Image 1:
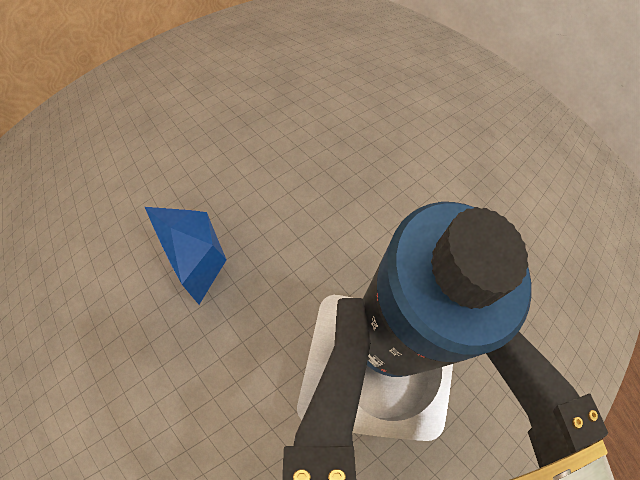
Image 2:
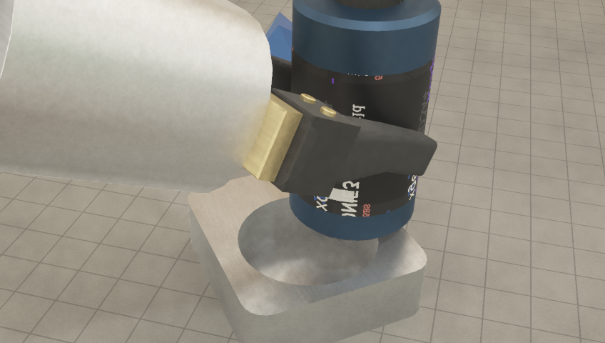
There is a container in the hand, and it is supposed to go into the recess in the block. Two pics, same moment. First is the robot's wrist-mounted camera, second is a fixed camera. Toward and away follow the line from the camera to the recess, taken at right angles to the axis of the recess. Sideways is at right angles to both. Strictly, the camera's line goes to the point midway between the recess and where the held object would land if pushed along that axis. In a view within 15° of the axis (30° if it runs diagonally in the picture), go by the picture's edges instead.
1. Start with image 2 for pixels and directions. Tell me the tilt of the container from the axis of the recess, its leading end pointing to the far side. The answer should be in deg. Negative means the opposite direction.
-1
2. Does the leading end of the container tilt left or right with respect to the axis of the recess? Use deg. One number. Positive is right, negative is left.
0
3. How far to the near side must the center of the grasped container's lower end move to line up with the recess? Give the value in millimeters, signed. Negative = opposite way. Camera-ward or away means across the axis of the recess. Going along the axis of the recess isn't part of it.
+13
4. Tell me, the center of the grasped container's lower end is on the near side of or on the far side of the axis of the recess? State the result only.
far side
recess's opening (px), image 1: (396, 371)
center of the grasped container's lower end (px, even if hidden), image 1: (396, 331)
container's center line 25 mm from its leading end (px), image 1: (411, 319)
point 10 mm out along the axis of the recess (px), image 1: (401, 370)
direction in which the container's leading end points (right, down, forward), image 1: [0.00, 0.46, 0.89]
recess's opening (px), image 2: (308, 237)
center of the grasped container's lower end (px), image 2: (351, 204)
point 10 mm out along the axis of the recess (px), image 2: (308, 215)
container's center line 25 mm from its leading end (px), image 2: (355, 147)
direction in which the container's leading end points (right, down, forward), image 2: [-0.02, 0.83, 0.56]
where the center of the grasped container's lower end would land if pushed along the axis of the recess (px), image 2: (350, 217)
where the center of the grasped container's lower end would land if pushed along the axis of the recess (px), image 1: (393, 334)
